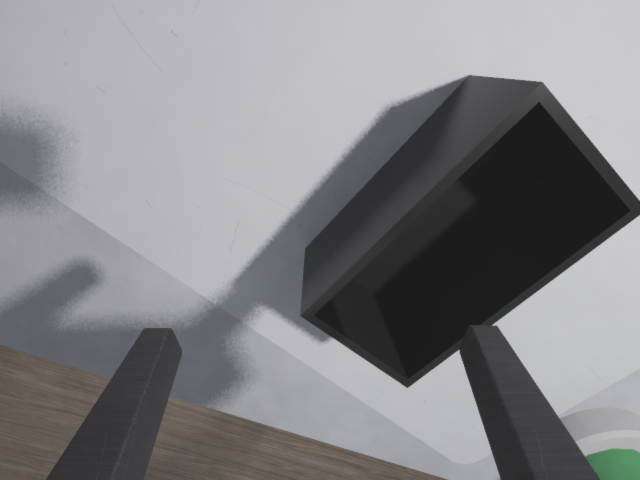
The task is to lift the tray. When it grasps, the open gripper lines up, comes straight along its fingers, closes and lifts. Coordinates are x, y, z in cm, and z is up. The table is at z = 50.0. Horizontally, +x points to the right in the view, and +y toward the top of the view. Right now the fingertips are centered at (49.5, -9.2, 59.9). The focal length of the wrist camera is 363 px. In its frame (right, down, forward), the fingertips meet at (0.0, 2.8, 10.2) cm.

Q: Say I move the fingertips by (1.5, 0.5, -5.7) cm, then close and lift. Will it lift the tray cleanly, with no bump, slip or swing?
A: Yes

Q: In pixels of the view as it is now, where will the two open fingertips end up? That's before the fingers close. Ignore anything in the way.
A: (258, 235) and (452, 234)
